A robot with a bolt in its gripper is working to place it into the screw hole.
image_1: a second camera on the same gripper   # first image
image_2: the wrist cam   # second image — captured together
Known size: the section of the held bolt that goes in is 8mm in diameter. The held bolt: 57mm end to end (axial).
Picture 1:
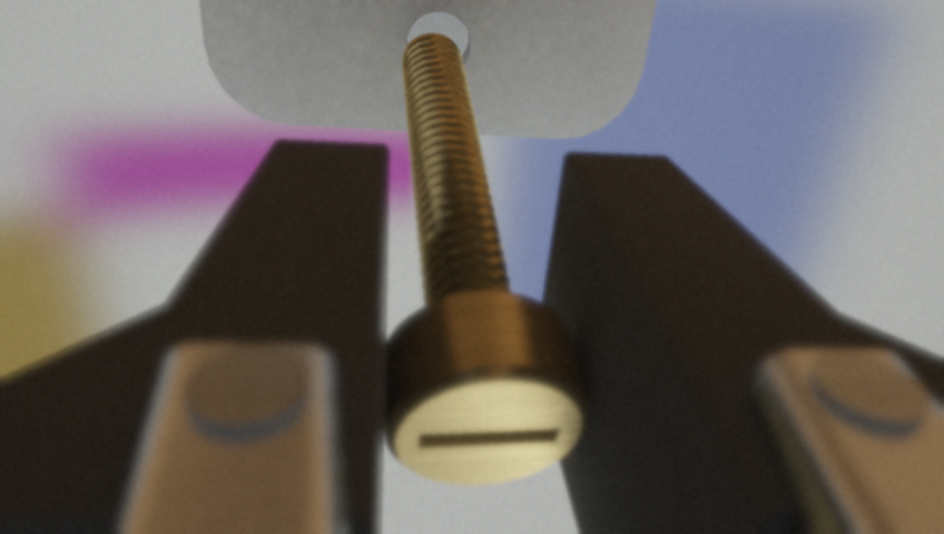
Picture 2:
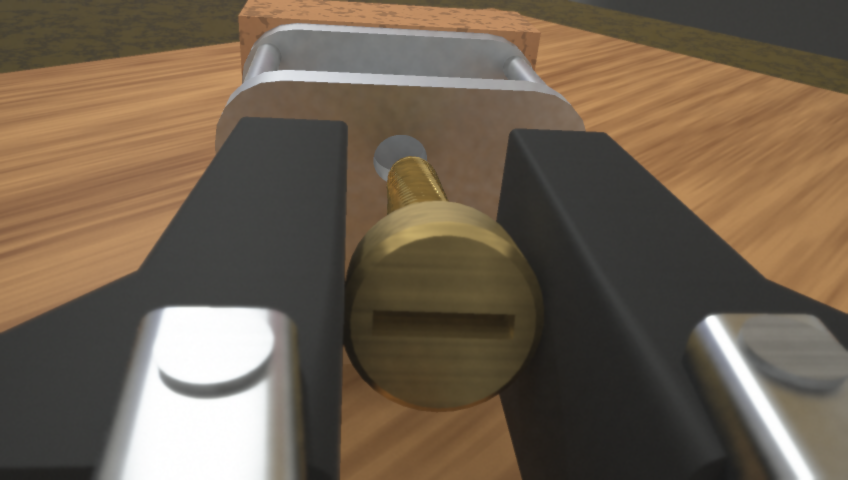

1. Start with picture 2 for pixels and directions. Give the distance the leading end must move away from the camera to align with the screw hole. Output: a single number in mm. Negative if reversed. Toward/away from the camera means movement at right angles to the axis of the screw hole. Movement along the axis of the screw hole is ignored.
-0.2
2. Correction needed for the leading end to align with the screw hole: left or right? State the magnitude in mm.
Left, 1.2 mm
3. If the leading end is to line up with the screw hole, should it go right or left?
Left
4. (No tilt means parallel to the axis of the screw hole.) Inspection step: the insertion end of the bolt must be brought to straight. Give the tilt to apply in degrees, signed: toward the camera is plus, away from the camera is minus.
15°
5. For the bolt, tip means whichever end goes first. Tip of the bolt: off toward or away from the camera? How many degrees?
Away, 15°
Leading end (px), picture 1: (431, 59)
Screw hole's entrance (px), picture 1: (438, 45)
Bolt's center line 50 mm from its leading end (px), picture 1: (478, 365)
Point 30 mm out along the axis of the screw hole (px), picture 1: (446, 111)
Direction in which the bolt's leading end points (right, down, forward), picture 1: [-0.11, -0.70, 0.71]
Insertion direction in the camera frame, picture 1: [-0.07, -0.50, 0.87]
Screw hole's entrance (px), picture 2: (400, 160)
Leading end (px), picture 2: (412, 180)
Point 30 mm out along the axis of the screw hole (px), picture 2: (419, 254)
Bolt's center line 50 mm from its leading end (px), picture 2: (436, 293)
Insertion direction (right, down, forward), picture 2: [-0.11, -0.50, 0.86]
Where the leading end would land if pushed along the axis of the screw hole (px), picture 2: (407, 160)
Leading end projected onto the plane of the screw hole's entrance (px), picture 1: (430, 45)
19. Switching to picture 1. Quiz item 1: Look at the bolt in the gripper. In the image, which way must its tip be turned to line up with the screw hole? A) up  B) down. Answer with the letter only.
B
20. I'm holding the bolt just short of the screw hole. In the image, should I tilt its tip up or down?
Down
